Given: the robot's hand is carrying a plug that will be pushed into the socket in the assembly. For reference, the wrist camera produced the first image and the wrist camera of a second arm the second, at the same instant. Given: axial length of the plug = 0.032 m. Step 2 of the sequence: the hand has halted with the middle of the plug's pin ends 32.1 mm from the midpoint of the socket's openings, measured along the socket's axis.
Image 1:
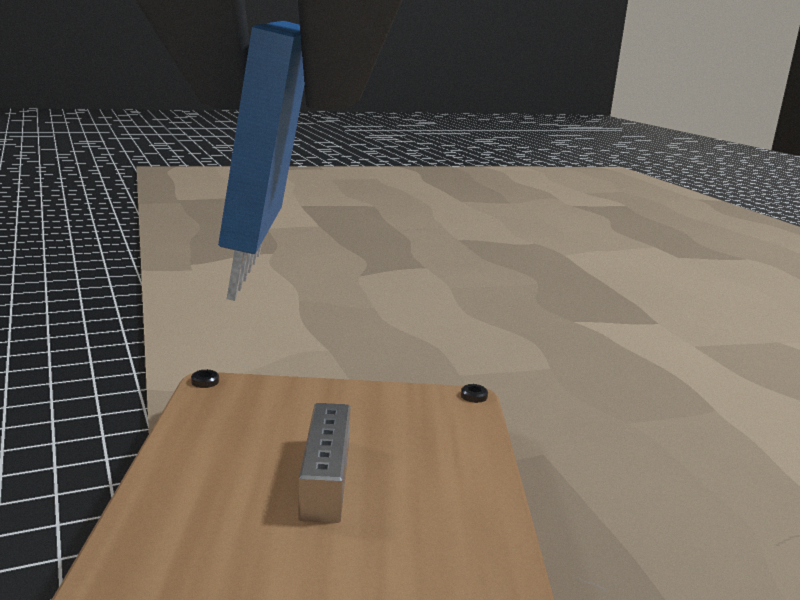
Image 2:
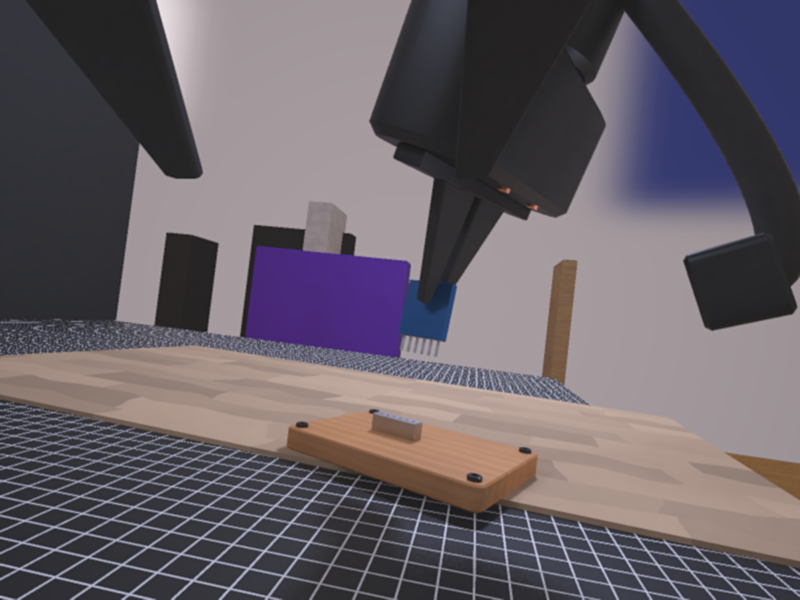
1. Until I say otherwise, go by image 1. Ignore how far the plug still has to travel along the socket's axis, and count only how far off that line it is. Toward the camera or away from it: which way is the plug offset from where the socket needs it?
Toward
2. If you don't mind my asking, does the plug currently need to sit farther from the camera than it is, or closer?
farther
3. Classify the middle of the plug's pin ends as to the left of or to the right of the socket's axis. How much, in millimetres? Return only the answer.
Left, 12.5 mm
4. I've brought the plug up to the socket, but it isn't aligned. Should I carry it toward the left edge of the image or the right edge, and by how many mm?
The right edge, 12.5 mm
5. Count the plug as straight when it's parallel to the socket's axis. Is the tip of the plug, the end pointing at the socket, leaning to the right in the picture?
No
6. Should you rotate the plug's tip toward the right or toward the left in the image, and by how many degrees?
Toward the right, 9°
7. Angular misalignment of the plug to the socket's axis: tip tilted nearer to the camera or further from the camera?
Further
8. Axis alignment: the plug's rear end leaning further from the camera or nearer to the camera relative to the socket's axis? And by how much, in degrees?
Nearer, 2°
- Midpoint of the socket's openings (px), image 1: (327, 436)
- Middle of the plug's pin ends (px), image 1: (244, 275)
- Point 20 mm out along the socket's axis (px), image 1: (331, 325)
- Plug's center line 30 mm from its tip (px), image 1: (283, 46)
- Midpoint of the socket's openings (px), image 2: (397, 417)
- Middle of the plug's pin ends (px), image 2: (417, 353)
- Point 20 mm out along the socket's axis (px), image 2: (402, 374)
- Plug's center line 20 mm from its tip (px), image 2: (427, 309)
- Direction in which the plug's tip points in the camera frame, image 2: [-0.22, 0.96, -0.16]
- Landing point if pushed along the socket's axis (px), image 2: (409, 426)
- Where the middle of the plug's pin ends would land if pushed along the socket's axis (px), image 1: (246, 479)
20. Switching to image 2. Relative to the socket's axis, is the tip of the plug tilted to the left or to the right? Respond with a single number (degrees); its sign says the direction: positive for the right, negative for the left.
-6
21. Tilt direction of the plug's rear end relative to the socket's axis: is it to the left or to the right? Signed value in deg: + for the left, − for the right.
-6
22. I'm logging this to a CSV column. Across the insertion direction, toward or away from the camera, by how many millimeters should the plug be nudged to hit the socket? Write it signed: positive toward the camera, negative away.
-16.3
